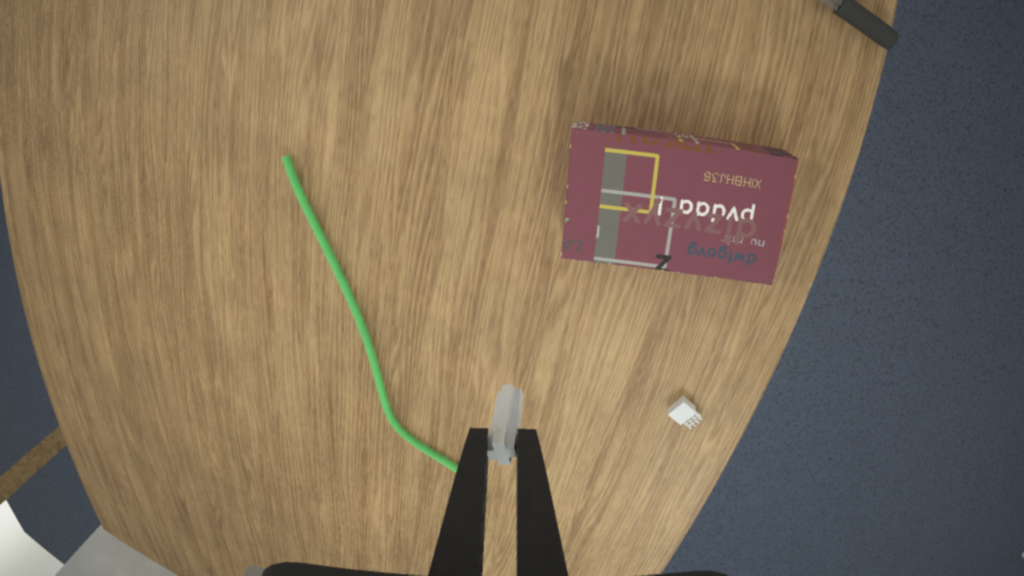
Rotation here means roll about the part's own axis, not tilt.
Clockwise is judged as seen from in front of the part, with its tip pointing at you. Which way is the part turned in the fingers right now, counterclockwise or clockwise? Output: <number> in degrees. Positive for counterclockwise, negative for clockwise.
-15
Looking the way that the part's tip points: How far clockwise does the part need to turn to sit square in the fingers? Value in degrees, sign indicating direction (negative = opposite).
15
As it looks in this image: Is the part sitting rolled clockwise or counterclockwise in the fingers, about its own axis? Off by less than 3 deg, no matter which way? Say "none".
counterclockwise
